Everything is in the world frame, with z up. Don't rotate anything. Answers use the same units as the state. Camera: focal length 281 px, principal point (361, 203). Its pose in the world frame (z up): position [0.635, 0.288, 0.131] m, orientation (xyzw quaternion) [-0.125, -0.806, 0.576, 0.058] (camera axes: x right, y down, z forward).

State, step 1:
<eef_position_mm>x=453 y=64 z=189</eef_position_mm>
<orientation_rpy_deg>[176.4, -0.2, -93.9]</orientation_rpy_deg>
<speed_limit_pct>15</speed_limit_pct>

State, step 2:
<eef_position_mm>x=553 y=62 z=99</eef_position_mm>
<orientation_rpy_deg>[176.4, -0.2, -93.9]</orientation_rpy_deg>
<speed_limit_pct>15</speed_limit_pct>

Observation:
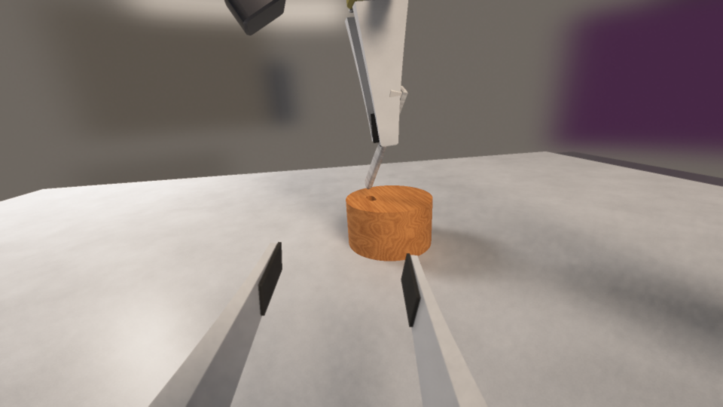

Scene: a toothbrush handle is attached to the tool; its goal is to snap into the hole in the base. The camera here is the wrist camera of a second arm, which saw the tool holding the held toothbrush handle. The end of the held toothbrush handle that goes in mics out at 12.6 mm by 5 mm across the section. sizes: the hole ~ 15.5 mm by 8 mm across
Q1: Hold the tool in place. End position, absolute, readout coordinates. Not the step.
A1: x=553 y=62 z=99

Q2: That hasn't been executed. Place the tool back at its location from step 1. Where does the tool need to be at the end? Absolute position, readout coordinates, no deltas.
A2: x=453 y=64 z=189
